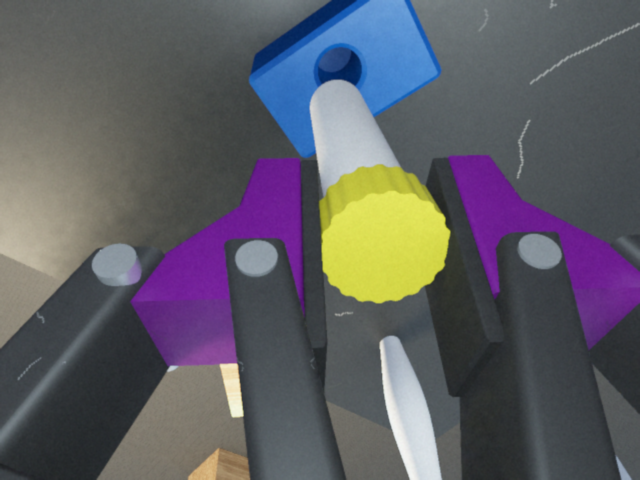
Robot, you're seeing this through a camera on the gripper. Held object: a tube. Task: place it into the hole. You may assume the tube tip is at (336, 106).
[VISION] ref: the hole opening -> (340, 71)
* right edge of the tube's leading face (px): (360, 106)
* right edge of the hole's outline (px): (362, 71)
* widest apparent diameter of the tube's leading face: 49 px
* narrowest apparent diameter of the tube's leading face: 47 px
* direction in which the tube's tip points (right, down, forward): [-0.06, -0.52, 0.85]

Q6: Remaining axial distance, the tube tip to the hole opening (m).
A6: Can't tell exactly from nearly end-on: roughly 0.0260 to 0.0430 m. A side view would settle it.
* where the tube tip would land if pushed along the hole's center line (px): (325, 71)
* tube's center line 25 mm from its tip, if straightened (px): (348, 142)

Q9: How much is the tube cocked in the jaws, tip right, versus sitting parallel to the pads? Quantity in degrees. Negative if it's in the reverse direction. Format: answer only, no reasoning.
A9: -1

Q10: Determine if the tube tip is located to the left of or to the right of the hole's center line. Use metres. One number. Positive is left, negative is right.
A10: 0.0050

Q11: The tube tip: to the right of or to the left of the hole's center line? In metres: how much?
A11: 0.0050 m left

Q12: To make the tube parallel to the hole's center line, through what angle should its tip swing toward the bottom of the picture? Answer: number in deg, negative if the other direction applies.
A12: -2

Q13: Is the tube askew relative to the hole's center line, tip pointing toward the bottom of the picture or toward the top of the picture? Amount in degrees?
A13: 2° down
